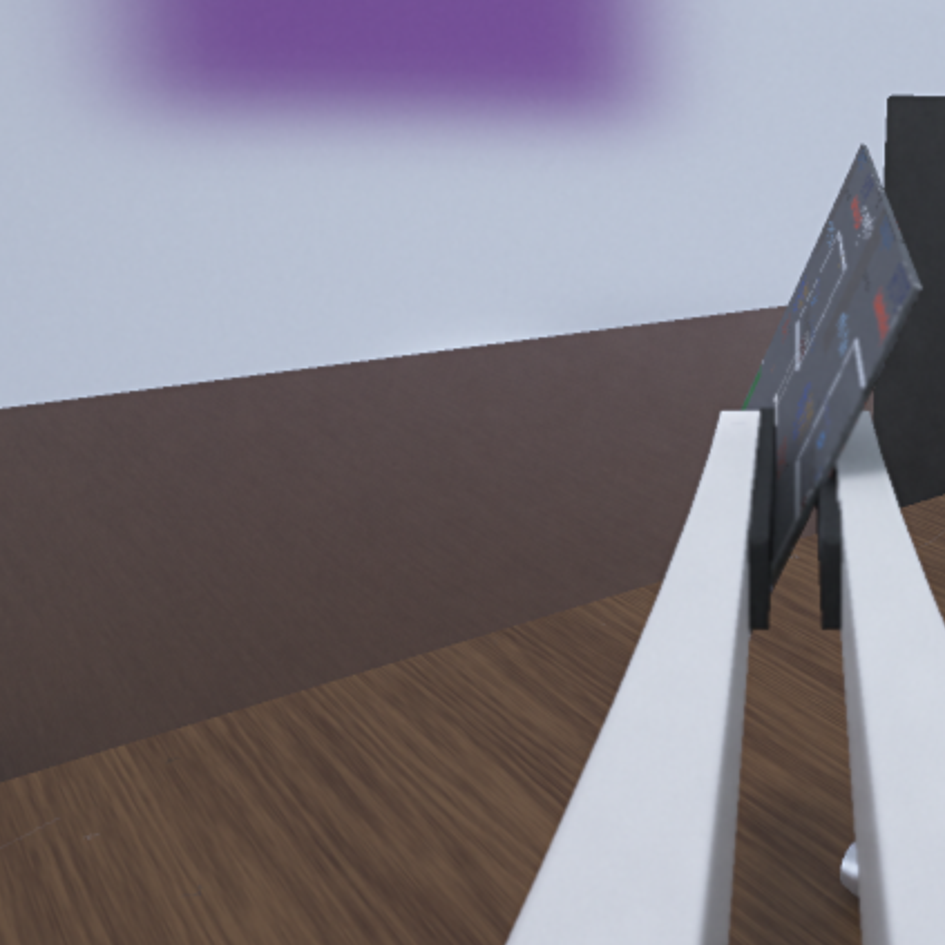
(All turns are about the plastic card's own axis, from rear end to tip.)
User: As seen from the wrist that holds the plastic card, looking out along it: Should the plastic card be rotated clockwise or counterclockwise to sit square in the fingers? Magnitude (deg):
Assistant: counterclockwise, 24 degrees
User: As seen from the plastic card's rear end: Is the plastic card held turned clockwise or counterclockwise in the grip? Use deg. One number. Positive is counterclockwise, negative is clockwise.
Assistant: -24
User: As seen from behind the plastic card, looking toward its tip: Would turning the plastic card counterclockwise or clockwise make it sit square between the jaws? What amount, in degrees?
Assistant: counterclockwise, 24 degrees
